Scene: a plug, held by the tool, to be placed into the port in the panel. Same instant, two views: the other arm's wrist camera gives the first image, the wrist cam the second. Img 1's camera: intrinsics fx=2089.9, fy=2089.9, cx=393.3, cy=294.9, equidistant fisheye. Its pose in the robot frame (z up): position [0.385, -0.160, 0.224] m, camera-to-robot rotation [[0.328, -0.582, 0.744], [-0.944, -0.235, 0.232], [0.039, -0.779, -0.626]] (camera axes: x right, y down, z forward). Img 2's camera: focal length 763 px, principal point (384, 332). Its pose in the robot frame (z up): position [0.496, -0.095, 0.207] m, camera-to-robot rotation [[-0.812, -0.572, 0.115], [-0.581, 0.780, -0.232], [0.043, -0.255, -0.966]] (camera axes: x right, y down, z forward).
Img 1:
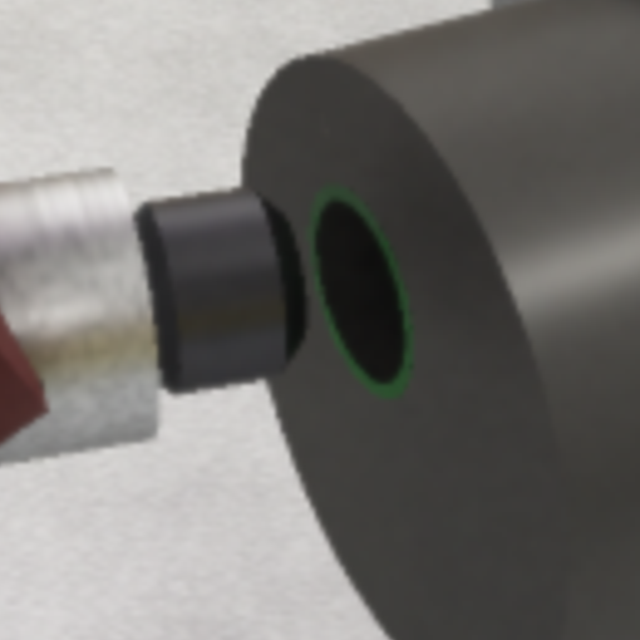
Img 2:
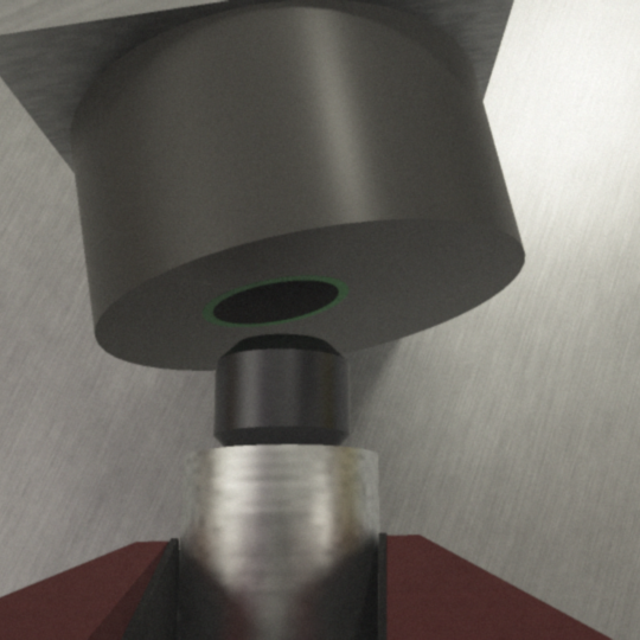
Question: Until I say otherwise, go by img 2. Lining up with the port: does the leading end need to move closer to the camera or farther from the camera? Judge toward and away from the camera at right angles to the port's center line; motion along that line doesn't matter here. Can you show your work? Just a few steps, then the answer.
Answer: Img 2: leading end at (283, 345), port at (276, 303)
Img 1: leading end at (288, 278), port at (359, 292)
Let g be the gap along the axis, d the offset away from img 2's camera, and s the offset to the right in img 2
s ≈ -0.1 mm
In img 2 it looks 5.5 mm out along the axis: 0.95 g + 0.3 d = 5.5
In img 1 it looks -2.9 mm across the axis (down is positive): 0.71 d + 0.7 s = -2.9
Solving: g = 7.0 mm, d = -4.0 mm
Final answer: farther

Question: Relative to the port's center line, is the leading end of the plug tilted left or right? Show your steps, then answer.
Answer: Leading end at (283, 345)
30 mm back along its center line: (280, 594)
If it were straight, that would be at (328, 588)
The difference has a component of 48.3 px left
At about 8.63 px/mm, that's 48.3 / 8.63 = 5.6 mm
Its tail end leans asin(5.6 / 30) = 11° that way, so its leading end points right
Final answer: right
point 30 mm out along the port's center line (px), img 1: (42, 389)
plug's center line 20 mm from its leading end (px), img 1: (59, 314)
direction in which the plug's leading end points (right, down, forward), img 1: [0.95, -0.16, 0.27]
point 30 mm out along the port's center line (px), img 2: (318, 528)
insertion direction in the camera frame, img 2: [-0.21, -0.95, 0.24]
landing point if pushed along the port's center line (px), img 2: (274, 294)
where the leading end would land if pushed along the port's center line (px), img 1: (360, 256)

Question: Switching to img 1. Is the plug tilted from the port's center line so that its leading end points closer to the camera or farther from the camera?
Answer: closer

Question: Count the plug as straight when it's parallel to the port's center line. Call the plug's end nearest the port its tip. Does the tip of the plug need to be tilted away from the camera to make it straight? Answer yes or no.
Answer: yes

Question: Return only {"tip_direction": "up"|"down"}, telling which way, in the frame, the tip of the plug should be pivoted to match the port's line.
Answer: {"tip_direction": "up"}

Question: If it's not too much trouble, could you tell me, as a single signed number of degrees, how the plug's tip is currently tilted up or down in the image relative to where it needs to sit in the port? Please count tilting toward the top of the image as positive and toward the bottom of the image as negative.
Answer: -8°
